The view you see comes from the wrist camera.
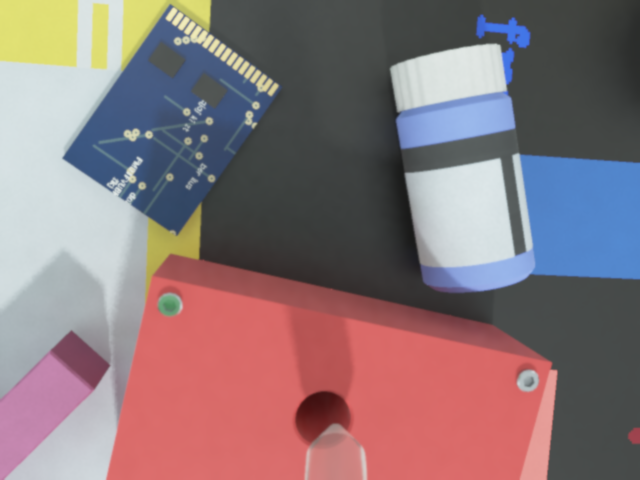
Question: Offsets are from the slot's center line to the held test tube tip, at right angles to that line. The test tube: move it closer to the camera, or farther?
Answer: Closer
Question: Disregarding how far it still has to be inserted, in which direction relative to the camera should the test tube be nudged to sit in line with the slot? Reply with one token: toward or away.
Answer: toward
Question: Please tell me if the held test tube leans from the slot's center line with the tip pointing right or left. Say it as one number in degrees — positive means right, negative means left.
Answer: +10.4
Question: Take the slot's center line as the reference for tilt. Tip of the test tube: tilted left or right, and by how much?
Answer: Right by 10.4°
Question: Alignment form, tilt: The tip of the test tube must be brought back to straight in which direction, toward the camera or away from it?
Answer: The tip must be brought back 6.9° away from the camera.
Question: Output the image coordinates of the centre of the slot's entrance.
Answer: (323, 419)
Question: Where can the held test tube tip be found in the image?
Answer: (335, 429)
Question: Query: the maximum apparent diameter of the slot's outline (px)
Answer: 57 px
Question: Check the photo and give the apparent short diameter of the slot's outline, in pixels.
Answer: 53 px
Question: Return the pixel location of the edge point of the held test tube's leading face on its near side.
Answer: (333, 424)
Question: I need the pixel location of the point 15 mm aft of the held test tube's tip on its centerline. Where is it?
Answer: (335, 467)
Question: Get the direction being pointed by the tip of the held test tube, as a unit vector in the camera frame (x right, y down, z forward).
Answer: [0.02, -0.27, 0.96]
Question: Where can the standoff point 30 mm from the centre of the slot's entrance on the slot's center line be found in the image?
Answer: (341, 476)
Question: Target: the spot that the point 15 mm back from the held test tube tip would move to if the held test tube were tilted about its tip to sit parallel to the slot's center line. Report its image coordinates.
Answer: (345, 456)
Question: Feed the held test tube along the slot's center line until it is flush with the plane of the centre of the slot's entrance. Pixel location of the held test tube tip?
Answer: (334, 426)
